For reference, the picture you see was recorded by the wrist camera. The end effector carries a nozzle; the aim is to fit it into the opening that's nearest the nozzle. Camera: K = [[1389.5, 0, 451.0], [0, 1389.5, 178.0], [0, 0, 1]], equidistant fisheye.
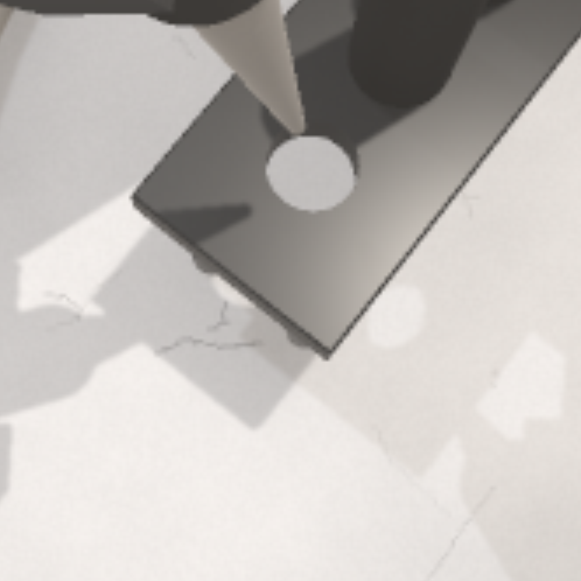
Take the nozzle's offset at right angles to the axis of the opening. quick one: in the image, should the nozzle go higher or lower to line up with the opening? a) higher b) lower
a
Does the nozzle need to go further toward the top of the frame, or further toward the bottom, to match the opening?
Further toward the top
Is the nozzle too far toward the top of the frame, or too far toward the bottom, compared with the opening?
Too far toward the bottom
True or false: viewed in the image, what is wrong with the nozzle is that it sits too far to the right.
False
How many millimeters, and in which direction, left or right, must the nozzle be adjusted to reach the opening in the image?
3 mm, right
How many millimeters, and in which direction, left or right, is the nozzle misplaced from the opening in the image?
3 mm, left
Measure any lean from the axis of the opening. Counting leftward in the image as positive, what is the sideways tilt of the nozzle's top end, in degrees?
10.4°
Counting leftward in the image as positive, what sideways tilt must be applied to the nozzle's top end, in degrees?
-10.4°
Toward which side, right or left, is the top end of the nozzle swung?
left
